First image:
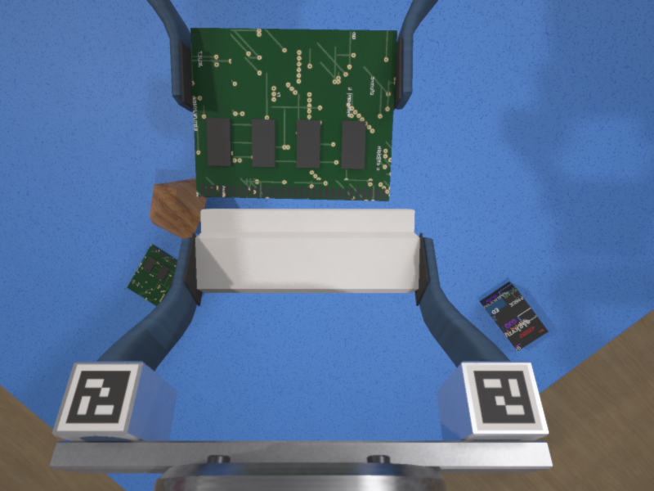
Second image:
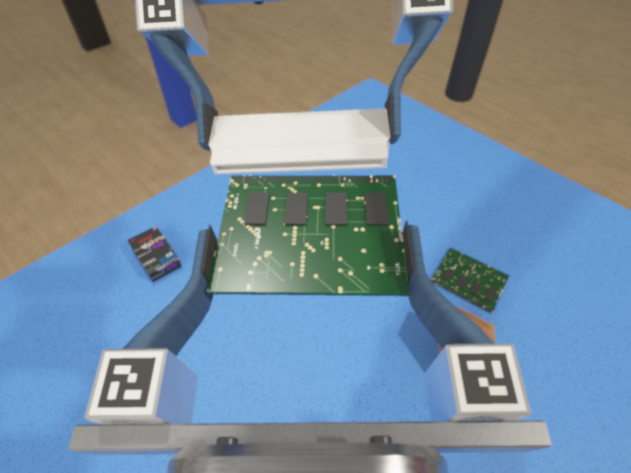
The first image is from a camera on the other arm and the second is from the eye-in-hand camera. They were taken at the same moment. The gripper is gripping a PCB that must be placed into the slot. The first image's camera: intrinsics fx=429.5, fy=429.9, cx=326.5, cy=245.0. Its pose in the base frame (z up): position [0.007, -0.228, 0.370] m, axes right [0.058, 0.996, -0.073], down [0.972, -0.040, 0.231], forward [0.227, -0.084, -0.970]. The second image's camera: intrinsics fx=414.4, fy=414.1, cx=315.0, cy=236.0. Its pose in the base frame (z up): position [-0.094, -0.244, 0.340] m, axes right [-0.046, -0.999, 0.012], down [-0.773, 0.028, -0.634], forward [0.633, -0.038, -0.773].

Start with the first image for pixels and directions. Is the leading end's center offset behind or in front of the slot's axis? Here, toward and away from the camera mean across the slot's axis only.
Behind
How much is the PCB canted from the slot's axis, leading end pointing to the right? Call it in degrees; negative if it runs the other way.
-1
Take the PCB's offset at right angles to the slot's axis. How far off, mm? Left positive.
5 mm
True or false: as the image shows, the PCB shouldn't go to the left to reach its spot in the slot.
True
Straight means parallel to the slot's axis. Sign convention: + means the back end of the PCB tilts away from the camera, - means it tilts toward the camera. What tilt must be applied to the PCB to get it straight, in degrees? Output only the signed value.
+4
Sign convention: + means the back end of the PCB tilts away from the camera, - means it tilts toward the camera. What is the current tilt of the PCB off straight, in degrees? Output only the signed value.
-4
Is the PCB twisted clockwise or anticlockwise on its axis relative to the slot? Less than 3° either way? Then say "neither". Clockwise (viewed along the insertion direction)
neither
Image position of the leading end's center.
(292, 198)
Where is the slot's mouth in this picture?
(308, 209)
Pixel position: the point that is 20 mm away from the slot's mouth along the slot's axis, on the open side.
(307, 144)
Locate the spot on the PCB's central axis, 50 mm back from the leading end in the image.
(293, 32)
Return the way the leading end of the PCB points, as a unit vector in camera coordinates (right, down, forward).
[-0.02, 0.98, 0.19]
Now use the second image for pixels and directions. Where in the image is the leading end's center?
(312, 176)
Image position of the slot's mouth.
(298, 166)
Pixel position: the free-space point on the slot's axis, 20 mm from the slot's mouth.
(297, 208)
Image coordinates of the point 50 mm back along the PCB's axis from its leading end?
(306, 292)
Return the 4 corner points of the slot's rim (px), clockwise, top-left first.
(217, 167), (381, 160), (381, 165), (218, 171)
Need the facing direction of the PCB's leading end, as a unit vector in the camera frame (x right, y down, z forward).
[0.03, -0.80, 0.60]
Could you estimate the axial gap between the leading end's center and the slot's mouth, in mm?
3 mm
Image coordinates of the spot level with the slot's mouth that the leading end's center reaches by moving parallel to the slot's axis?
(312, 170)
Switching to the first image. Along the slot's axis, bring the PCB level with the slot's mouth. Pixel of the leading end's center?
(292, 208)
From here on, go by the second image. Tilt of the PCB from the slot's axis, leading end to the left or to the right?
Right
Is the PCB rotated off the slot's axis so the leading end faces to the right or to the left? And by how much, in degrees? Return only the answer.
Right, 2°
